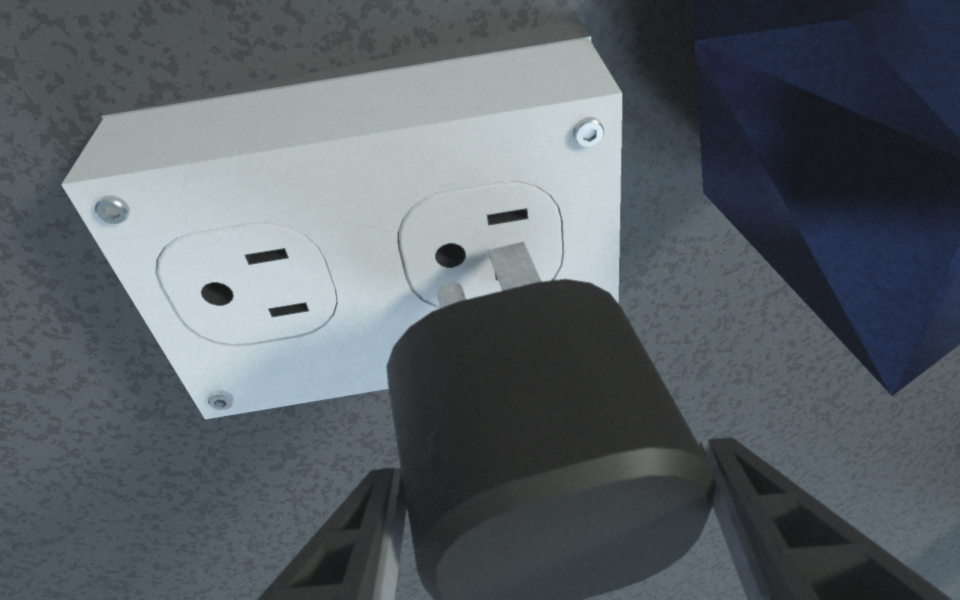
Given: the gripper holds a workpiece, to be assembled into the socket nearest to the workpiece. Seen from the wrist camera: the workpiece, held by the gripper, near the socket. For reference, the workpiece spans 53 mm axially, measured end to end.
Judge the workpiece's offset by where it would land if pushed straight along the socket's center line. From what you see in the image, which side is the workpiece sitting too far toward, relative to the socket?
The left

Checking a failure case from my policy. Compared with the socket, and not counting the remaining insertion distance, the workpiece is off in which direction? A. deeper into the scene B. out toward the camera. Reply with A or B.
A

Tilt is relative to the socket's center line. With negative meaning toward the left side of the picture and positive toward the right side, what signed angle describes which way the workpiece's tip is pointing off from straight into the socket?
-6°

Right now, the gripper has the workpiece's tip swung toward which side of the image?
Left
